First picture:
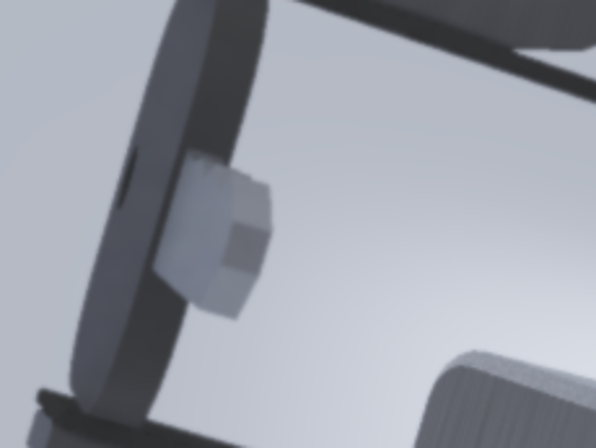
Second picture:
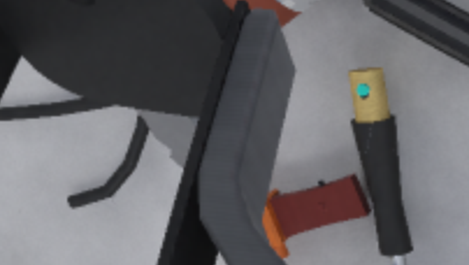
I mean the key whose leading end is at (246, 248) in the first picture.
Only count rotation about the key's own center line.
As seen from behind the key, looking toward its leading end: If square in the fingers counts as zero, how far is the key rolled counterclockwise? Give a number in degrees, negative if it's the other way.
-1
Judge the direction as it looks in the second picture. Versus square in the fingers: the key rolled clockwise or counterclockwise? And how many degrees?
1° clockwise
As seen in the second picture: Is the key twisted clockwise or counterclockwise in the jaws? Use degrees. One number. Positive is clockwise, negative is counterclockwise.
1
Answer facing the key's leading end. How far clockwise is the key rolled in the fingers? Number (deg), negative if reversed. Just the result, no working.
-1
